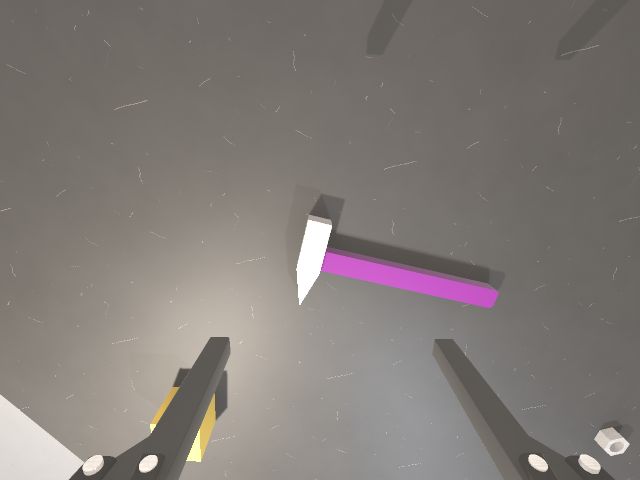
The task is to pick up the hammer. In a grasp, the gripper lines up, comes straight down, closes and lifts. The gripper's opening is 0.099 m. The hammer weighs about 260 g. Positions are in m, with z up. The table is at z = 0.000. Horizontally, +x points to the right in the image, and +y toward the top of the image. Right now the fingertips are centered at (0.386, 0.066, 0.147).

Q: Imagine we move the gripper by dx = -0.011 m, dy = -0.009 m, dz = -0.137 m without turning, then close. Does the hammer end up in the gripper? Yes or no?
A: No
